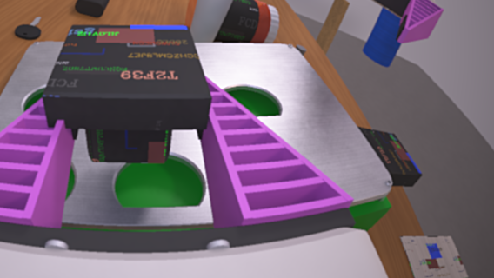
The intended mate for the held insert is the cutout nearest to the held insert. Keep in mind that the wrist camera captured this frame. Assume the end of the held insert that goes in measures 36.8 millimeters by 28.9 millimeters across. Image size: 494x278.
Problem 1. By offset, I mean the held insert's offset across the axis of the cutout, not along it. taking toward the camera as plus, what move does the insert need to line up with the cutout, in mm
+8 mm
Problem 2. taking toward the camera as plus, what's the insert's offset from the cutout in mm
-8 mm
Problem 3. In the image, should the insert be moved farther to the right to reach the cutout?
Yes
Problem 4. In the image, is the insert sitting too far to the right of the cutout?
No
